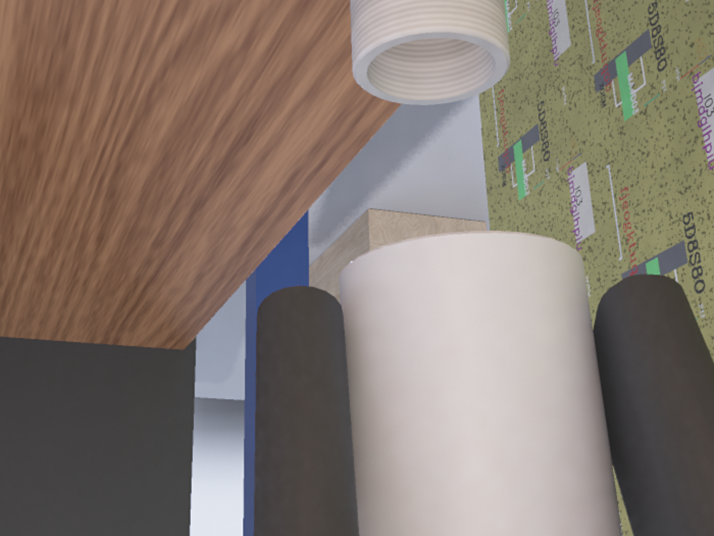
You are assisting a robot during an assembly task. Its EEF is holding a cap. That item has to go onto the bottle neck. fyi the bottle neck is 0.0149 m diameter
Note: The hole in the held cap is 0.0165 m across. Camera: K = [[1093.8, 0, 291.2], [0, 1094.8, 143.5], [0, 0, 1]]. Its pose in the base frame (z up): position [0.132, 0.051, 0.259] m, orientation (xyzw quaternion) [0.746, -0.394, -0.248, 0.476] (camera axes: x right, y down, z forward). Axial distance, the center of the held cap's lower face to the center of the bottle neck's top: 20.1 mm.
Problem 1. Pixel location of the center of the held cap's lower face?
[459, 270]

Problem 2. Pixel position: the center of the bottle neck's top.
[431, 70]

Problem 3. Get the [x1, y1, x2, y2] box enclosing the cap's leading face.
[339, 229, 582, 304]

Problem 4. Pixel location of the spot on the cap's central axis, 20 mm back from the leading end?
[482, 513]

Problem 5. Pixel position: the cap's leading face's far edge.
[460, 303]

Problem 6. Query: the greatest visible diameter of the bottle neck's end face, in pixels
157 px

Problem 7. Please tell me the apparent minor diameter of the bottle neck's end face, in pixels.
75 px

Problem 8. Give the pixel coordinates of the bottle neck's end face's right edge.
[510, 64]

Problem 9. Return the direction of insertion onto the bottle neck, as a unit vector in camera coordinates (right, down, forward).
[-0.01, -0.91, 0.42]

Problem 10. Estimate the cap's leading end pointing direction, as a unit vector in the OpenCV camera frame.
[-0.03, -0.91, 0.41]

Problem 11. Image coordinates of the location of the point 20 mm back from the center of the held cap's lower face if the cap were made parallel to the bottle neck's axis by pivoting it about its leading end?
[477, 513]

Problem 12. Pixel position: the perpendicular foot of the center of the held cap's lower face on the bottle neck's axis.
[444, 273]

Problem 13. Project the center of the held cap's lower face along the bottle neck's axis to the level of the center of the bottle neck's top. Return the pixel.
[444, 67]

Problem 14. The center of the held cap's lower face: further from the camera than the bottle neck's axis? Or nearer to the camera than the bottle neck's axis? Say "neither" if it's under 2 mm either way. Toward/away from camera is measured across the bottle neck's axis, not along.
neither

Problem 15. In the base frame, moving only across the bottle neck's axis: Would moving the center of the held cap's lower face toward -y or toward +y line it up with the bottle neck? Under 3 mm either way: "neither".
neither

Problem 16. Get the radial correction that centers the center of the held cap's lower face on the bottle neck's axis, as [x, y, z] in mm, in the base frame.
[-1.2, 0.6, 0.0]

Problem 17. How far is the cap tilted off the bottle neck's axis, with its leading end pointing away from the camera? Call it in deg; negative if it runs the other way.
-1

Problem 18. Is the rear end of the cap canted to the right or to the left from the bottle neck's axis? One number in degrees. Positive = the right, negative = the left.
+1

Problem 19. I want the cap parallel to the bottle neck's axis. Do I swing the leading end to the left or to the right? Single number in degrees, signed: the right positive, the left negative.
+1

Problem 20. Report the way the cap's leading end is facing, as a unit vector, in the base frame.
[0.00, 0.03, -1.00]
